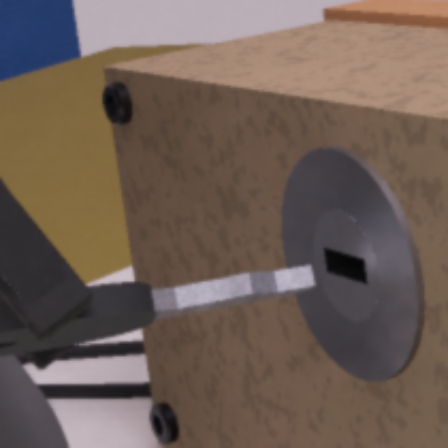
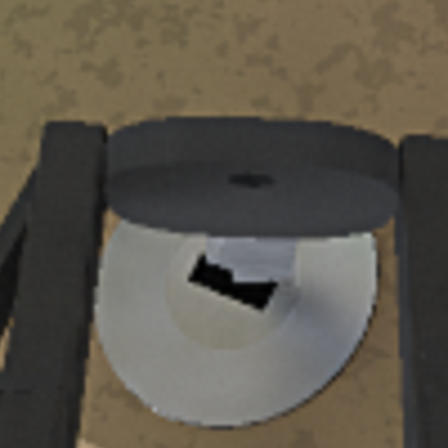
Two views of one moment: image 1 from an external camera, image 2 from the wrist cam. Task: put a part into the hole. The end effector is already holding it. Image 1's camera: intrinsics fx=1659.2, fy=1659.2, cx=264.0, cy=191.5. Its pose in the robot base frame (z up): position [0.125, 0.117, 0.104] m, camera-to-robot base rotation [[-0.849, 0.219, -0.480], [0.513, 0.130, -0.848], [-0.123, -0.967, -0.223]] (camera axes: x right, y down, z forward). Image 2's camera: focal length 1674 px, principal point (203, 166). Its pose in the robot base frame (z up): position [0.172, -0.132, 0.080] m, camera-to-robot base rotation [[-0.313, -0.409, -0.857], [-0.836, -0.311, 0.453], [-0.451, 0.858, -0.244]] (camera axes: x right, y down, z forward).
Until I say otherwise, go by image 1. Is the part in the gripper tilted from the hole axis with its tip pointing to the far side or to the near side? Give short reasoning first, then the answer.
If it were straight, the part would be seen about 61° from end-on
It's seen about 79° from end-on
Its tail end leans 79 - 61 = 18° to the far side, so its tip points to the near side
Answer: near side

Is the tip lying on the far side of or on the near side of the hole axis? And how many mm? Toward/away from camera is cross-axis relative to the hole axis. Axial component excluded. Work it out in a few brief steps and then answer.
Image 1: tip at (311, 277), hole at (345, 265)
Image 2: tip at (247, 269), hole at (232, 282)
Let g be the gap along the axis, d the offset away from image 1's camera, and s the offset downward in image 1
s ≈ 0.2 mm
In image 1 it looks 4.7 mm out along the axis: 0.86 g + 0.51 d = 4.7
In image 2 it looks 0.0 mm out along the axis: 0.46 g - 0.65 d + 0.61 s = 0.0
Solving: g = 3.8 mm, d = 2.9 mm
Answer: 2.9 mm to the far side

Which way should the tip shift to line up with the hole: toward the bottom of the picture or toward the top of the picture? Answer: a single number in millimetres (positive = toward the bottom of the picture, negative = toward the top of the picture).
-0.2

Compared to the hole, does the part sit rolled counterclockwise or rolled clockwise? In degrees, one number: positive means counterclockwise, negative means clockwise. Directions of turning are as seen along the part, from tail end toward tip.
24

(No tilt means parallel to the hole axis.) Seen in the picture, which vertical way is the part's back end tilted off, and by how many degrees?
Up, 6°

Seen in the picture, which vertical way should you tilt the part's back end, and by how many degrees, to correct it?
Down, 6°
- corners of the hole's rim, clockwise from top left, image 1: (323, 246), (365, 259), (368, 284), (326, 271)
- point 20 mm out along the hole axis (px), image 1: (211, 304)
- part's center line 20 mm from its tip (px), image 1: (159, 303)
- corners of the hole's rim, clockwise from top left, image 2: (201, 252), (278, 283), (264, 312), (186, 280)
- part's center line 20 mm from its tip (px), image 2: (249, 221)
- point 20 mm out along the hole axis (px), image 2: (169, 208)
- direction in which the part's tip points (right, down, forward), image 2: [0.02, 0.28, 0.96]
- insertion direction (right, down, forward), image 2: [0.31, 0.41, 0.86]
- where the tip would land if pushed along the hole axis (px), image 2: (258, 281)
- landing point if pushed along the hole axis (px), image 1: (335, 270)
